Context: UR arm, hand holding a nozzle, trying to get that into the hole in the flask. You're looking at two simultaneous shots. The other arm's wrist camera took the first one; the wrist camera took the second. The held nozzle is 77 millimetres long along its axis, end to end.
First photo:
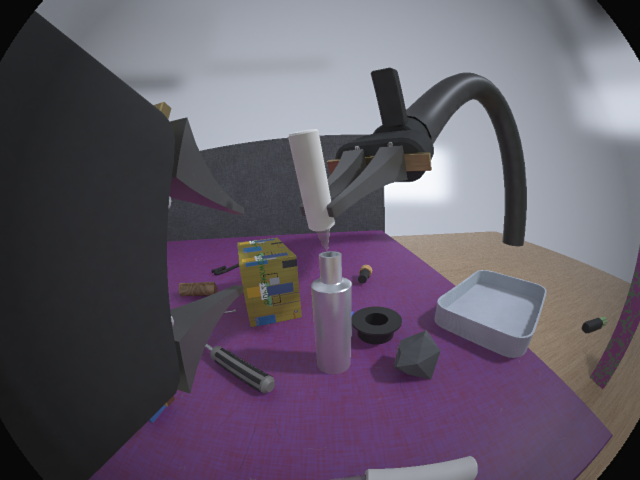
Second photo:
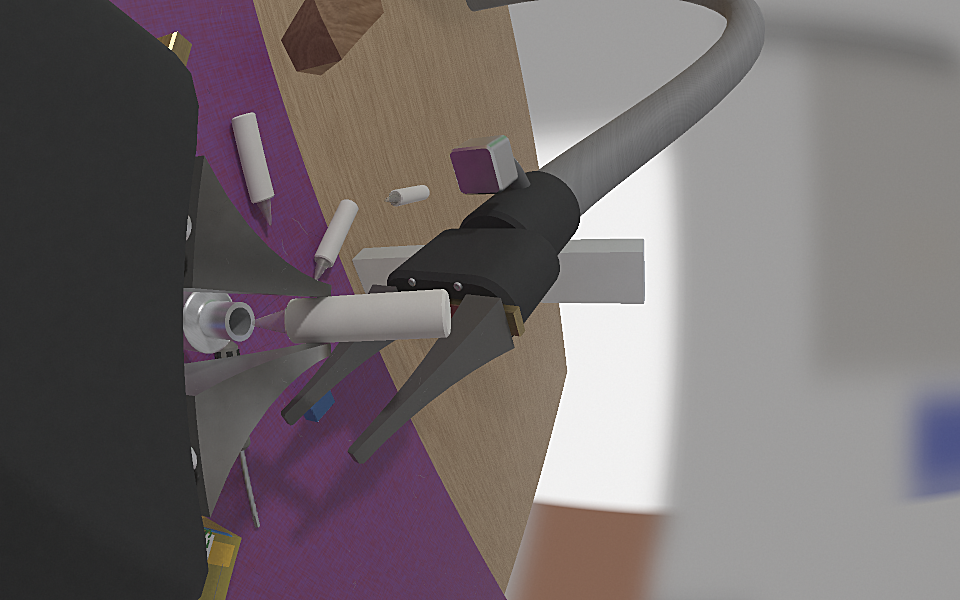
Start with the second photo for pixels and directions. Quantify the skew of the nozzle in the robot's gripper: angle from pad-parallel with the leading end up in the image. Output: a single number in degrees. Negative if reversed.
-4
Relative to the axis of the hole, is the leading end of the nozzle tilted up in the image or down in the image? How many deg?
6 deg down
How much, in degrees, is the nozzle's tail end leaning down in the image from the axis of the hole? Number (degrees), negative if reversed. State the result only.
-6
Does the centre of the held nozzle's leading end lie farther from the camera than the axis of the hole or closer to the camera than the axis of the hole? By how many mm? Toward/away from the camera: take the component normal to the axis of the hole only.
3.4 mm farther
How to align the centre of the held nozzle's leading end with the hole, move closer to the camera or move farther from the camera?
closer
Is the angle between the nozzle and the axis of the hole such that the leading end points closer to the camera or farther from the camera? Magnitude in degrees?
18 deg closer
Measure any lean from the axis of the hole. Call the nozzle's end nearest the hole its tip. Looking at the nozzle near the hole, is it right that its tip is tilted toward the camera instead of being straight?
Yes
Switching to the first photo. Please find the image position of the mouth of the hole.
[330, 254]
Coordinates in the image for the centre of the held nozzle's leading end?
[326, 249]
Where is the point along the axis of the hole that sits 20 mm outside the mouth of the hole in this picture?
[329, 225]
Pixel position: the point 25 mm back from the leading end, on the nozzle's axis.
[319, 215]
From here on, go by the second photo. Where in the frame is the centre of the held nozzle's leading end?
[253, 323]
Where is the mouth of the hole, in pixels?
[240, 321]
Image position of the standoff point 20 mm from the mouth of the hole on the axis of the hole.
[272, 324]
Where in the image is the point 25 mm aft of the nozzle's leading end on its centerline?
[309, 320]
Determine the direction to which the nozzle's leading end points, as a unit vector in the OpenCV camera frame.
[-1.00, 0.06, 0.05]
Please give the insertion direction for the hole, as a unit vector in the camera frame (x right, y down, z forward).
[-0.93, -0.01, 0.37]
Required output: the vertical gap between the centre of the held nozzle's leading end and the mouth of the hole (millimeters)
4.4
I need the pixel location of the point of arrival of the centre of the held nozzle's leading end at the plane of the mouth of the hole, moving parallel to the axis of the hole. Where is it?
[246, 322]
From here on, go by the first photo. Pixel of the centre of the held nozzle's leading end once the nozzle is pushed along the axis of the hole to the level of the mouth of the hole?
[326, 255]
